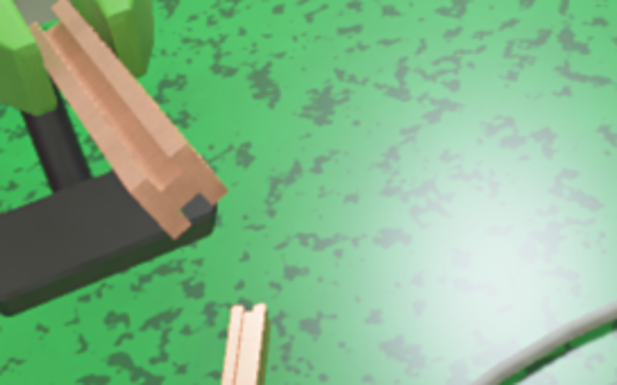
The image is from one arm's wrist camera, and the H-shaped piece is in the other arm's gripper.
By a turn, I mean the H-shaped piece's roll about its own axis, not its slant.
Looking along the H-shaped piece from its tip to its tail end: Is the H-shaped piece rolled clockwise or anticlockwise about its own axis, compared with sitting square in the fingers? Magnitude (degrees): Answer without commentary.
Anticlockwise, 22 degrees

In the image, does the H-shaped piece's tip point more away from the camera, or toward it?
Toward

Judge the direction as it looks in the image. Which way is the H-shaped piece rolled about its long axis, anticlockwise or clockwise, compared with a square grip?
Anticlockwise

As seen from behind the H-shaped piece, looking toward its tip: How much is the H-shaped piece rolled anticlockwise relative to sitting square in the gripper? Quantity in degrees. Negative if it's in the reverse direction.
-22
